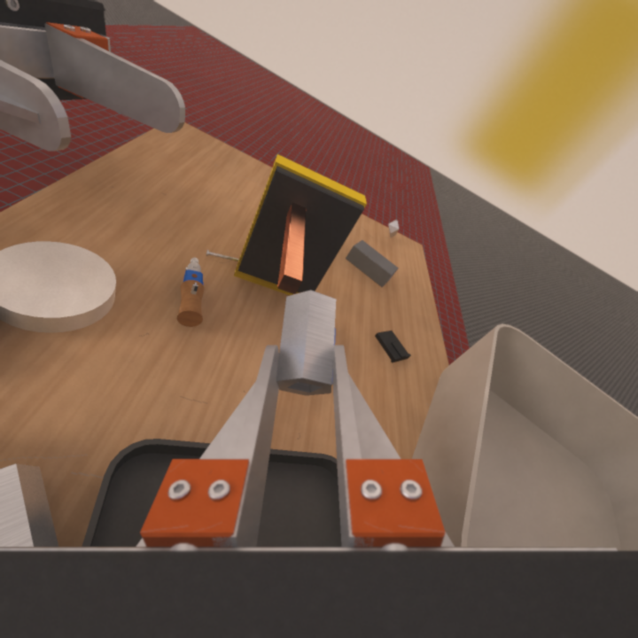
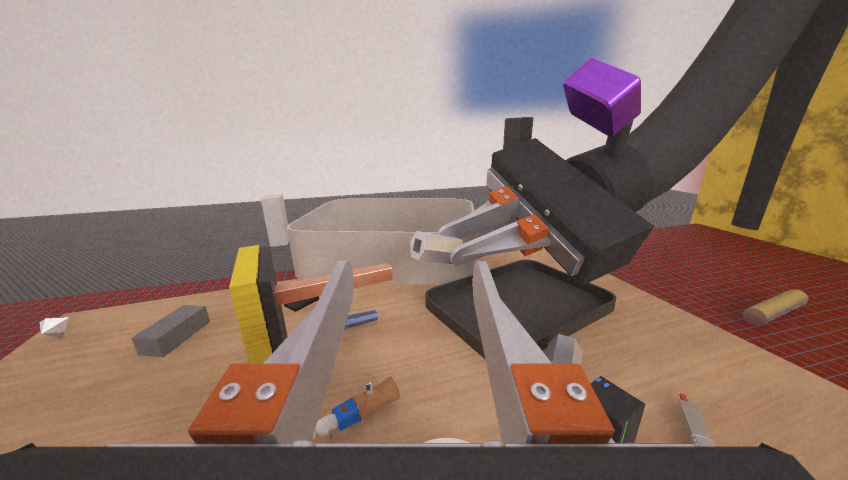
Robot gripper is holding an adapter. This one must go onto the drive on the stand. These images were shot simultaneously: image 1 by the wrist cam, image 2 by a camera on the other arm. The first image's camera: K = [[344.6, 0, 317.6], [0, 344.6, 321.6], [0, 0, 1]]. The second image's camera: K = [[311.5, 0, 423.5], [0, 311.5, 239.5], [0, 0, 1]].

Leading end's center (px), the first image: (311, 304)
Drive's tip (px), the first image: (289, 284)
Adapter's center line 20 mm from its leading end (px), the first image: (307, 348)
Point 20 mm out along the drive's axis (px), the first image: (287, 313)
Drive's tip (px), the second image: (390, 271)
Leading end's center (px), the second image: (417, 245)
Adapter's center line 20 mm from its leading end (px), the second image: (439, 248)
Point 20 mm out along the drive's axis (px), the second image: (416, 265)
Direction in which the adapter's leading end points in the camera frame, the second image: [-0.84, -0.11, -0.54]
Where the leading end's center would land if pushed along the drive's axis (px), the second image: (386, 251)
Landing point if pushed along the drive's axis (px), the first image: (312, 269)
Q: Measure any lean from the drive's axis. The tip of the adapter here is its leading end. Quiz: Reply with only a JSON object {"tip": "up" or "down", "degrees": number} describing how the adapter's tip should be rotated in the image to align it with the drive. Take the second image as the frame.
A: {"tip": "down", "degrees": 15}
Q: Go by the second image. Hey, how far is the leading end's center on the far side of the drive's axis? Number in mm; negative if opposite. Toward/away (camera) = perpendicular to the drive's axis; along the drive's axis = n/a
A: +0.5
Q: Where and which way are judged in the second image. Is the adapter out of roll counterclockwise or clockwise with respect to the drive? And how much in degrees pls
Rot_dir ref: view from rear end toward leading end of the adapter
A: 5 degrees clockwise
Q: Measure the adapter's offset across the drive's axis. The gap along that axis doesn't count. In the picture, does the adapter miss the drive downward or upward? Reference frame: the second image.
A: It misses upward in the picture.
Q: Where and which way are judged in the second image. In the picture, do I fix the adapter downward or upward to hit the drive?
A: Fix it downward in the picture.
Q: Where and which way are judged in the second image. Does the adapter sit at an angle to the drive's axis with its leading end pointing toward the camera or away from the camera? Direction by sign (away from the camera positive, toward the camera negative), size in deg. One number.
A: -11
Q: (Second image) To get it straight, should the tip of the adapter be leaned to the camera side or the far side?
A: Lean it 11° to the far side.
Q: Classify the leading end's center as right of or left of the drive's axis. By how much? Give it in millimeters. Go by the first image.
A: 10.3 mm right
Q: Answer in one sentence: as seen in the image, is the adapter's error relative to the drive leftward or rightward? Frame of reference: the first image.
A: Its error is rightward.
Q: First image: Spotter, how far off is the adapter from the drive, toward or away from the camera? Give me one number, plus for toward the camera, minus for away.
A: +9.7 mm
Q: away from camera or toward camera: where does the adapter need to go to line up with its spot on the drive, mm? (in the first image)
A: away from camera, 9.7 mm
